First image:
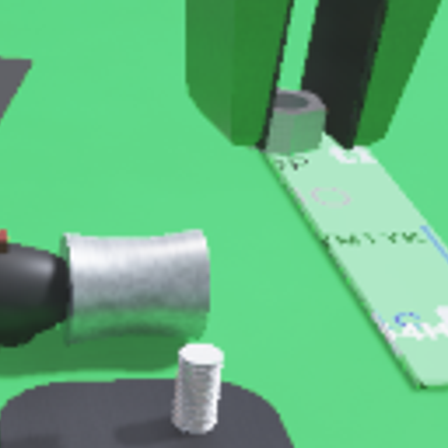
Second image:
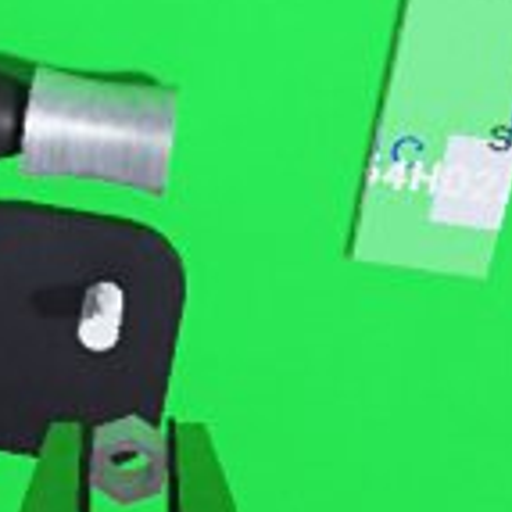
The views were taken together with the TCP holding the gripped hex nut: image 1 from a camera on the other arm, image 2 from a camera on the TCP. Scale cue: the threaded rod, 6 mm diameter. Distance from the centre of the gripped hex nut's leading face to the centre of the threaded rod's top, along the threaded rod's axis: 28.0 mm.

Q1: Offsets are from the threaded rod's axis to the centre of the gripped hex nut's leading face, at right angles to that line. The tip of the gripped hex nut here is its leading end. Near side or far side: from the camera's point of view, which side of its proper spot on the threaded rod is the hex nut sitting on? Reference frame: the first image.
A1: Far side
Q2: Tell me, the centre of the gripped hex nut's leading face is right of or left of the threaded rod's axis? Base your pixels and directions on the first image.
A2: Right
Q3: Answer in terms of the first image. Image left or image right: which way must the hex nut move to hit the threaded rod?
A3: Image left
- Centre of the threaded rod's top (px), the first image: (201, 353)
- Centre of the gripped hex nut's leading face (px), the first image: (275, 142)
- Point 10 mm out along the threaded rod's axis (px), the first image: (208, 284)
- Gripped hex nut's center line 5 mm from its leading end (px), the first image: (281, 101)
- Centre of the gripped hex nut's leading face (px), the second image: (129, 448)
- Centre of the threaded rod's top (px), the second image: (97, 334)
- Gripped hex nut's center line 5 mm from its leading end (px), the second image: (127, 471)
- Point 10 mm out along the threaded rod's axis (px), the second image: (91, 371)
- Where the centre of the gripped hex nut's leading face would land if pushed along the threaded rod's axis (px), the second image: (143, 334)
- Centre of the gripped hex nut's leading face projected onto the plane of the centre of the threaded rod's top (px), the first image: (248, 347)
